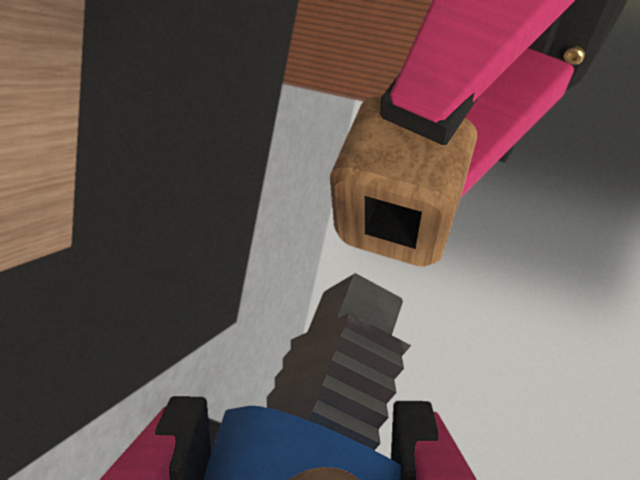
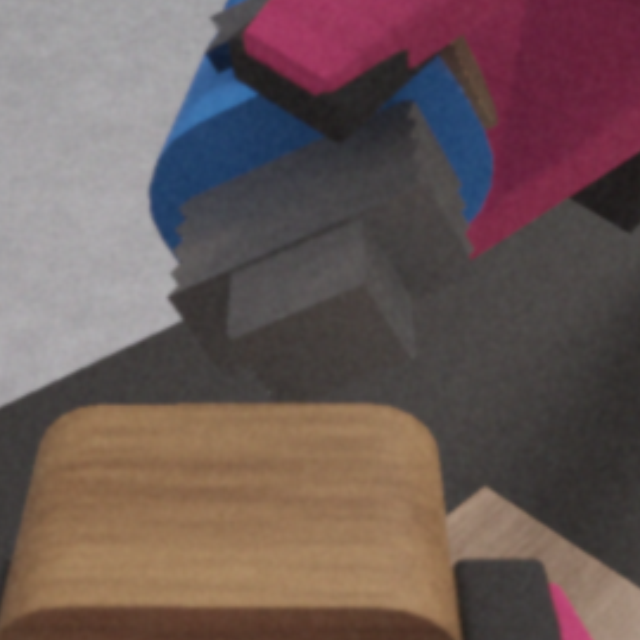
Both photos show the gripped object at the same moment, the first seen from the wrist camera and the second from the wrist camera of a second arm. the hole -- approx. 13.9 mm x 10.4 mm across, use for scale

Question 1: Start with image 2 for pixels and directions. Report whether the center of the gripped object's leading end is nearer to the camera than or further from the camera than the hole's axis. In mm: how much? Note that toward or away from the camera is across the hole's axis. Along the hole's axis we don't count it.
0 mm

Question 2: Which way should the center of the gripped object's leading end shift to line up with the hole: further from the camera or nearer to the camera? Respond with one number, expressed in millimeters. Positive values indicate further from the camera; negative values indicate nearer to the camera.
0

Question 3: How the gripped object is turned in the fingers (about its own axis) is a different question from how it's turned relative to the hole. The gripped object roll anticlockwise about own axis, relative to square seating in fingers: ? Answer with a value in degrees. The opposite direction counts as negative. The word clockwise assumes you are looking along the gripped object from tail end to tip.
-25

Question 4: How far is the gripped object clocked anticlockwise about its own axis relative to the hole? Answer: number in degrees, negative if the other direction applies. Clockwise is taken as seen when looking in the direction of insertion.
-27

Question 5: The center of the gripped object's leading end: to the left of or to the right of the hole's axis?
right

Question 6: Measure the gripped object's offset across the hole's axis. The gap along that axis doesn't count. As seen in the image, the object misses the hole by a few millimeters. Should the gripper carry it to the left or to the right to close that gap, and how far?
To the left, 4 mm
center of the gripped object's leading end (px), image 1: x=362, y=293
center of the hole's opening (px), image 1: x=391, y=223
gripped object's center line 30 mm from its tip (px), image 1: x=294, y=475
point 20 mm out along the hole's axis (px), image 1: x=355, y=320
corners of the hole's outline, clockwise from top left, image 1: x=364, y=195, x=422, y=211, x=415, y=249, x=364, y=234
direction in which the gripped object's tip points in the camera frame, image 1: [0.35, -0.83, 0.43]
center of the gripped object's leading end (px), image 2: x=321, y=349
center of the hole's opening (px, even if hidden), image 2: x=266, y=499
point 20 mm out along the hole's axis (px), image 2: x=272, y=325
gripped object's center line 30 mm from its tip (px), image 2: x=318, y=160
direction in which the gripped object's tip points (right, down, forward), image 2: [-0.04, 0.51, -0.86]
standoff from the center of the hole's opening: 17 mm
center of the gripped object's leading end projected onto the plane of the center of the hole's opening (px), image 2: x=324, y=499
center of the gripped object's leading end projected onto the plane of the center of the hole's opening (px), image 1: x=392, y=212
